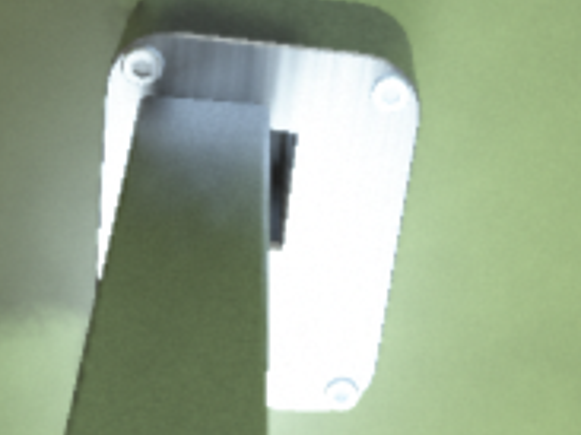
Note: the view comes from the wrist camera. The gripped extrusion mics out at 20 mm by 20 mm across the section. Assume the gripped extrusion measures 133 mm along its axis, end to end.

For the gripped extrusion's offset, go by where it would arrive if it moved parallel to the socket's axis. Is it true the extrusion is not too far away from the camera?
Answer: Yes
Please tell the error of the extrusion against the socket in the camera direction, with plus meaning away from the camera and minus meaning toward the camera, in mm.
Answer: -5 mm
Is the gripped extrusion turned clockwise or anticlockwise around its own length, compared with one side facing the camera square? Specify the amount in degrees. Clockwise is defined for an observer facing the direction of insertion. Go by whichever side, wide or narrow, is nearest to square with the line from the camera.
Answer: anticlockwise, 2 degrees
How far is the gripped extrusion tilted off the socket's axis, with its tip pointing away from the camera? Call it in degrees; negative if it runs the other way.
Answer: 0
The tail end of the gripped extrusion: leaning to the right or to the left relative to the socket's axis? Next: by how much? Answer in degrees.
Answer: right, 2 degrees
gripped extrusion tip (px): (201, 157)
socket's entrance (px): (220, 186)
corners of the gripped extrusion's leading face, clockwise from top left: (138, 95), (271, 105), (260, 215), (133, 207)
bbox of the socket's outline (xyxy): [151, 123, 292, 246]
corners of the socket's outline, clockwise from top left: (159, 123), (292, 137), (278, 246), (151, 234)
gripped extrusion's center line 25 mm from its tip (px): (191, 247)
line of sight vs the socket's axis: 31 degrees
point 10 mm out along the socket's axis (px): (215, 220)
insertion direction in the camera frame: [-0.06, -0.44, 0.90]
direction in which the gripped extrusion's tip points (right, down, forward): [-0.09, -0.45, 0.89]
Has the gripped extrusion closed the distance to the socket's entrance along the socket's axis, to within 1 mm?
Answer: yes
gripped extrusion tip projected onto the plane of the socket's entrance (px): (201, 154)
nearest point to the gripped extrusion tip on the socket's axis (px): (220, 189)
